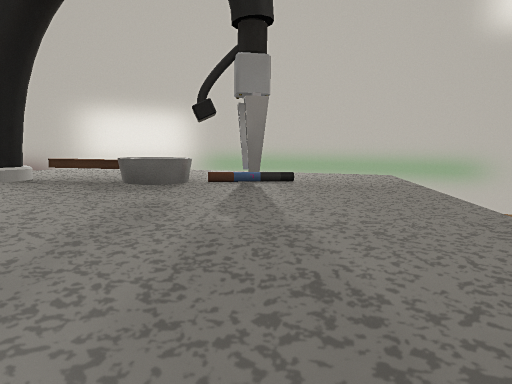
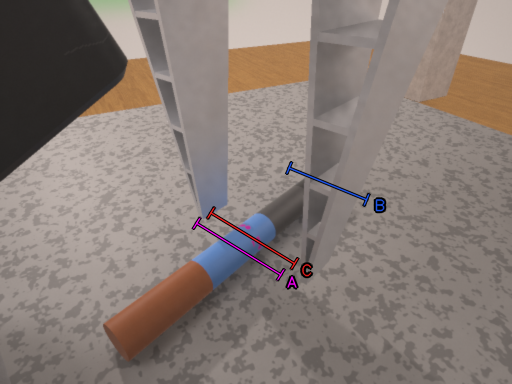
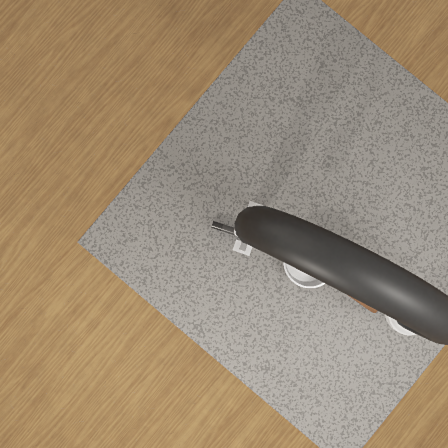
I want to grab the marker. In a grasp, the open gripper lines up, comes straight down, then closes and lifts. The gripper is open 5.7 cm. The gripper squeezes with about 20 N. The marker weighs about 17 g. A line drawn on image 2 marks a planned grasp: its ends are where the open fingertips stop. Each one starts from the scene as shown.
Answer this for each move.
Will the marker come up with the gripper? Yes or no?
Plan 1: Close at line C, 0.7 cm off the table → Yes
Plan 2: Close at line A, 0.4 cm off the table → Yes
